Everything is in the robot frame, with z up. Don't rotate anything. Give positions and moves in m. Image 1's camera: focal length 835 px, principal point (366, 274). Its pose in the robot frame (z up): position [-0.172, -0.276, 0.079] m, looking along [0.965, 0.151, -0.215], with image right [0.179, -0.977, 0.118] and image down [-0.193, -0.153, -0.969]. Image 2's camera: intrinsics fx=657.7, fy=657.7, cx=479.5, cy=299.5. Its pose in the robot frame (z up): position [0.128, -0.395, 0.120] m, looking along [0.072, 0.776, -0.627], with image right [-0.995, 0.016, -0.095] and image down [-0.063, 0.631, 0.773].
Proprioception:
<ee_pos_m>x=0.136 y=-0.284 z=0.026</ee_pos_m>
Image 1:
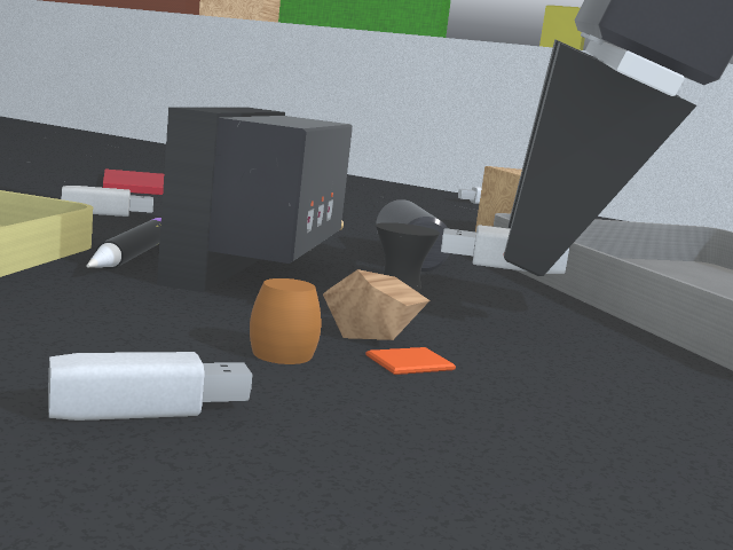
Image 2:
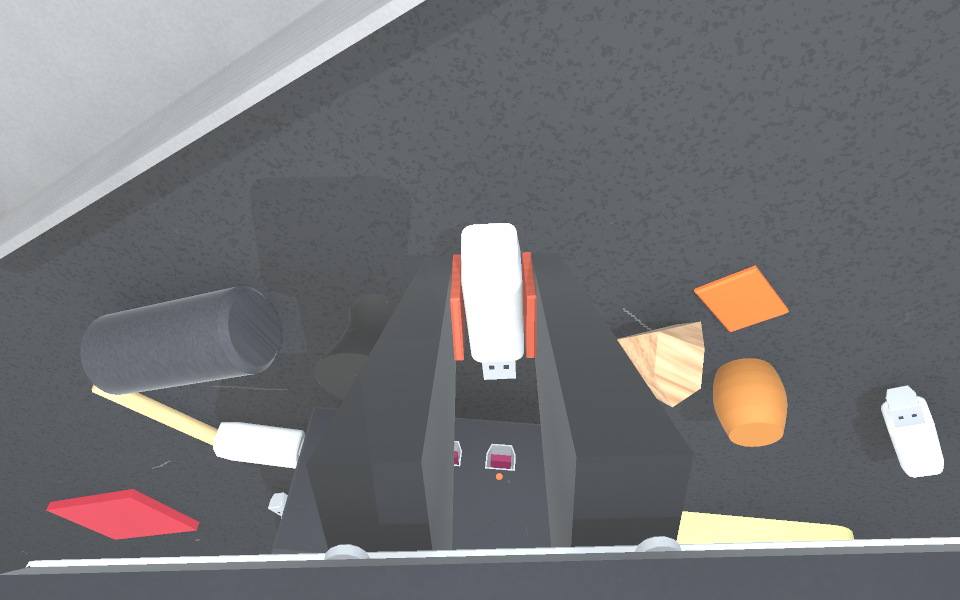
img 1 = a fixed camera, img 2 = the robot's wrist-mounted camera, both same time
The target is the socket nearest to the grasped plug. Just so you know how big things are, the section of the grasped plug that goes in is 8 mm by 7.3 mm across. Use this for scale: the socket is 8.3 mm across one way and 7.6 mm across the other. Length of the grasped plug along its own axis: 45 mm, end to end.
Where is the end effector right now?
x=0.136 y=-0.284 z=0.026
